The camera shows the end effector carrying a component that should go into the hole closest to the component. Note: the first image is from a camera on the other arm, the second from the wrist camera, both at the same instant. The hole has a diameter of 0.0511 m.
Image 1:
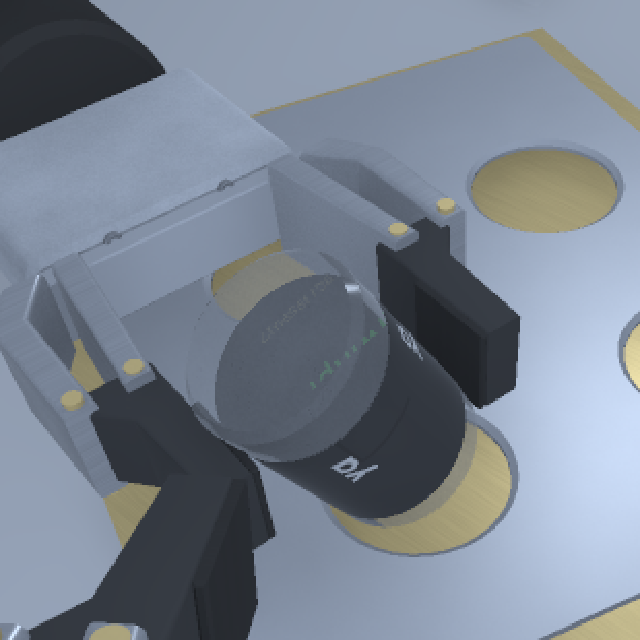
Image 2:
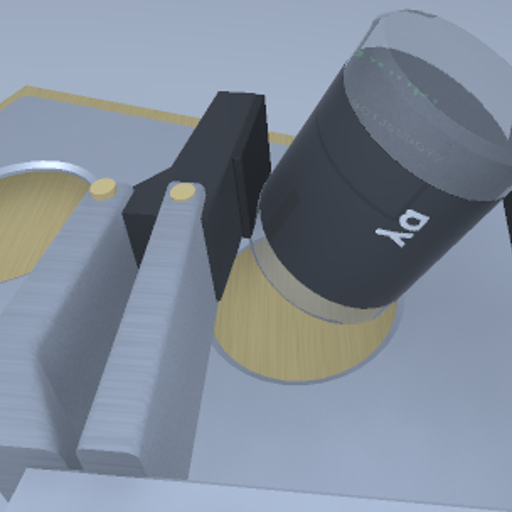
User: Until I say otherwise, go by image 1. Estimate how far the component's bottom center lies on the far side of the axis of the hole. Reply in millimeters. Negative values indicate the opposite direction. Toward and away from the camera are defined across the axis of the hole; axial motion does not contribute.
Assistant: -4.0
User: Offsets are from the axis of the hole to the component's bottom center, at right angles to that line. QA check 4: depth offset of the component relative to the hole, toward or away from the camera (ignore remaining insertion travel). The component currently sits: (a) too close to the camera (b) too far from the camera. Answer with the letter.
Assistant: a
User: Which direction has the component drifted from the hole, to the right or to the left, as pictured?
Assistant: It has drifted to the left.
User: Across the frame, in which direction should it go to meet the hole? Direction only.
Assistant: right
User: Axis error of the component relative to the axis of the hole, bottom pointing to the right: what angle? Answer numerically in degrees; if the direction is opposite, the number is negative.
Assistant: 24.4
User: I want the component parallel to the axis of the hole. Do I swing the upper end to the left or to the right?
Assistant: Right
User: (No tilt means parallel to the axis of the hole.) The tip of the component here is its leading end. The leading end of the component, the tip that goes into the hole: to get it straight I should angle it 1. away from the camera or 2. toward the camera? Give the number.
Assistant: 2
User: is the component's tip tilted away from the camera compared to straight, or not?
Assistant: yes
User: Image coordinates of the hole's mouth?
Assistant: (417, 474)
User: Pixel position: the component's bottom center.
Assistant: (401, 448)
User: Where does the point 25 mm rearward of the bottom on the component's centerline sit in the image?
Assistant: (354, 410)
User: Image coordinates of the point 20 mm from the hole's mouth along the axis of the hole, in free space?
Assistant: (415, 424)
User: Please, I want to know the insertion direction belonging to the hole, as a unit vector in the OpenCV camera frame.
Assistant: [0.05, 0.59, 0.81]
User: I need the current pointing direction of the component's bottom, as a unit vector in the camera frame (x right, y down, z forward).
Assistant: [0.45, 0.28, 0.85]
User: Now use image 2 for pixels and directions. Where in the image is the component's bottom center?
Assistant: (323, 248)
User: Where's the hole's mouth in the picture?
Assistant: (303, 290)
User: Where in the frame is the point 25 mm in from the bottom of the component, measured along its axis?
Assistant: (373, 189)
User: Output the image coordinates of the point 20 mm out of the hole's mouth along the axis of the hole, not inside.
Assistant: (300, 238)
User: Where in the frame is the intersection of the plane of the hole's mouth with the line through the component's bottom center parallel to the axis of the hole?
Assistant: (324, 289)
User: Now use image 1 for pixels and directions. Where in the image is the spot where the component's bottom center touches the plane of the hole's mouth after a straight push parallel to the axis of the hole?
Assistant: (403, 486)
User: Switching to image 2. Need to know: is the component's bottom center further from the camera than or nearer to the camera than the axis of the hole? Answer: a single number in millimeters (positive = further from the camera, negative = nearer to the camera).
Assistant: 0.1
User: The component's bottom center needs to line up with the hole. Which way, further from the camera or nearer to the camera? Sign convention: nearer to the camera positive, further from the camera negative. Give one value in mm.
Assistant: 0.1
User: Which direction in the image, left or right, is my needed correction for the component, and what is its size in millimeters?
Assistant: Left, 5.6 mm
